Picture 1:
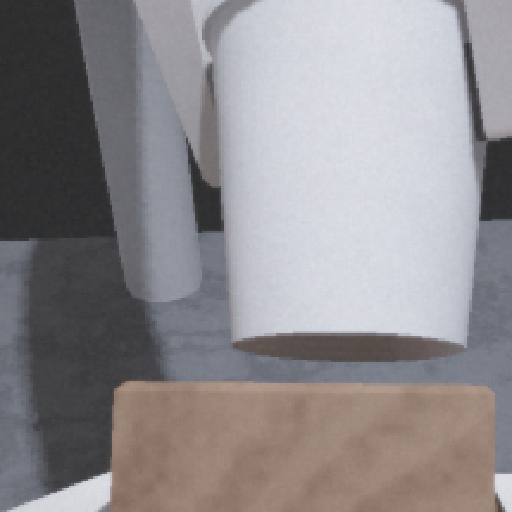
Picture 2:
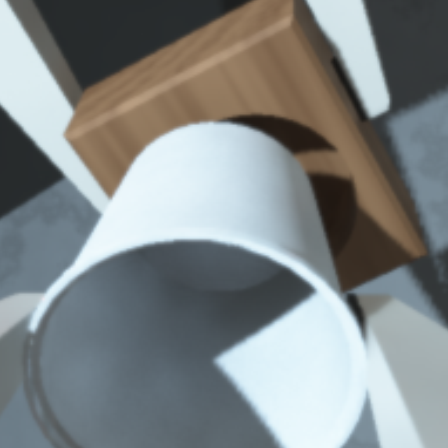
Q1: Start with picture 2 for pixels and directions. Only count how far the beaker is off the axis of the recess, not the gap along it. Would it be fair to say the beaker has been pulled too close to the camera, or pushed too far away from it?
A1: pulled
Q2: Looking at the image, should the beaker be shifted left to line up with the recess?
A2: No
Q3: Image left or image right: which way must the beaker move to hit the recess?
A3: Image right
